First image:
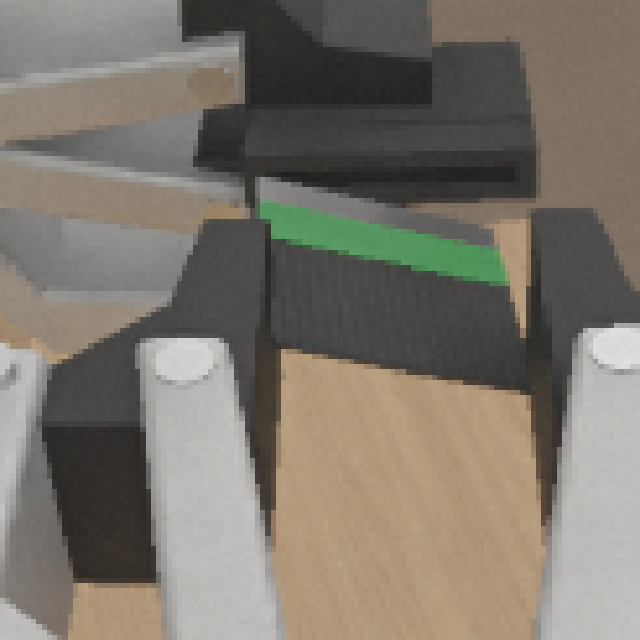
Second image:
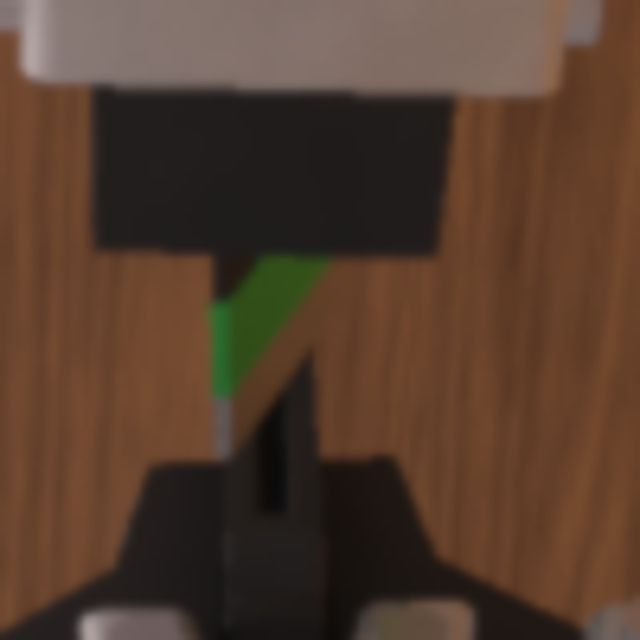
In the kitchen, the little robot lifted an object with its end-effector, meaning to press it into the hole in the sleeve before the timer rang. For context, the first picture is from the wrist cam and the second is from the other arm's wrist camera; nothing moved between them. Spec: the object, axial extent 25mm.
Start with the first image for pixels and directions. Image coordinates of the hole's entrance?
x=390, y=178
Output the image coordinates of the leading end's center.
x=376, y=206
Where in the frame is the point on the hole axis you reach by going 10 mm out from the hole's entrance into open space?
x=391, y=236
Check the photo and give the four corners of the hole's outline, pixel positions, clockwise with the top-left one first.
x=263, y=173, x=517, y=167, x=517, y=183, x=264, y=189
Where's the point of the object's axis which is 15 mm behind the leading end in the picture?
x=394, y=298
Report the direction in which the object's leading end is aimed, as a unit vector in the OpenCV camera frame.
[-0.09, -0.42, 0.90]
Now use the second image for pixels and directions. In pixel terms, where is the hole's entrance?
x=270, y=394
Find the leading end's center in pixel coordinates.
x=288, y=366
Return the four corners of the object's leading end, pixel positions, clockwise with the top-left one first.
x=336, y=286, x=351, y=288, x=231, y=458, x=214, y=456
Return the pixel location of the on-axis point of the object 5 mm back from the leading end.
x=286, y=295
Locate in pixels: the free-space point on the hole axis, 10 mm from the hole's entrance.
x=266, y=262
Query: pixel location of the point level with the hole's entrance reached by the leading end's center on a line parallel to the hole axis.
x=289, y=407
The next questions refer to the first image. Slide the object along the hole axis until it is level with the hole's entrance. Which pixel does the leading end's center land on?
x=375, y=189
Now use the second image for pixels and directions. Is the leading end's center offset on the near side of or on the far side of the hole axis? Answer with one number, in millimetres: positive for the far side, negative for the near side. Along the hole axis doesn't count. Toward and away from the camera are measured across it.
-1.5
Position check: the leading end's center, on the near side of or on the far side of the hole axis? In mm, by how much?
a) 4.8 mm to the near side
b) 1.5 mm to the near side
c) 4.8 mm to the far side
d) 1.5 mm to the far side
b
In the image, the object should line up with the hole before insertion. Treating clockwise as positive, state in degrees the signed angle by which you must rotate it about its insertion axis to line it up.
-20°
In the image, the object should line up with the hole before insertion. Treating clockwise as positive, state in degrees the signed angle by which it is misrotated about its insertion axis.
+20°
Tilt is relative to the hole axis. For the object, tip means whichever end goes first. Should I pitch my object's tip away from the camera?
Yes.
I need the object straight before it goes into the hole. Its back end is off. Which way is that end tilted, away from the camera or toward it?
Away from the camera.
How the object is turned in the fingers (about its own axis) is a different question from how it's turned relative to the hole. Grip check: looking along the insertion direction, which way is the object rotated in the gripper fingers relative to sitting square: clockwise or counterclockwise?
Clockwise
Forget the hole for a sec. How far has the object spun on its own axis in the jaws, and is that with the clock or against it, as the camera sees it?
20 degrees with the clock
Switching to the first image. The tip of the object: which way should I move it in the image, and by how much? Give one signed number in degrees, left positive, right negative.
-6°
